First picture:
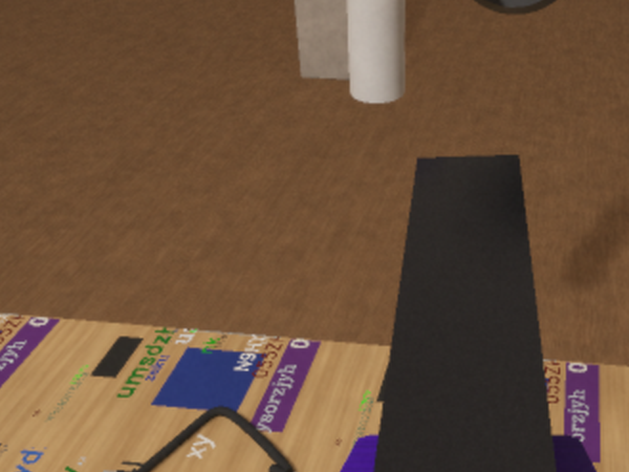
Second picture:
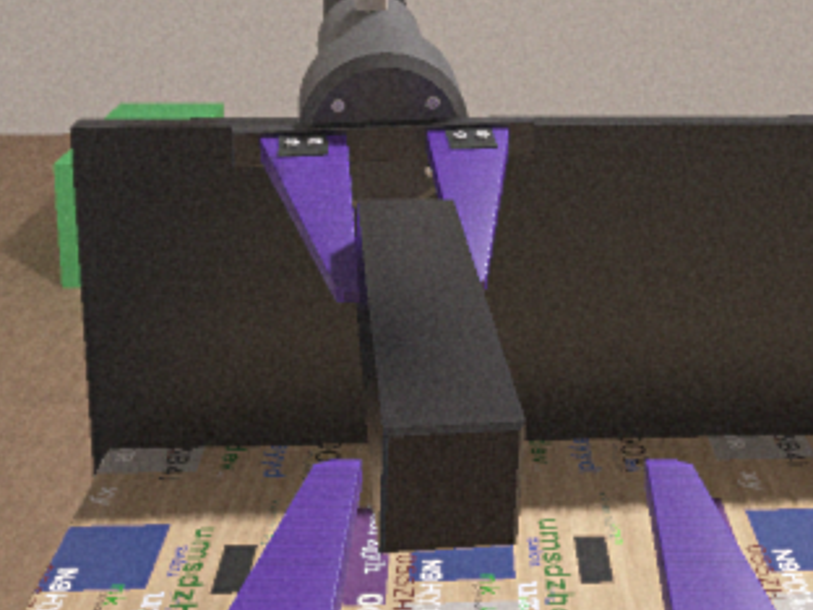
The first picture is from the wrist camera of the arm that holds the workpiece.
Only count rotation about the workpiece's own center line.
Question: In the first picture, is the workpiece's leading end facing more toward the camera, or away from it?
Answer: away
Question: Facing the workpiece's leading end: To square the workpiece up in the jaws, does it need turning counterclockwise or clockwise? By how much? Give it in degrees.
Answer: counterclockwise, 2 degrees
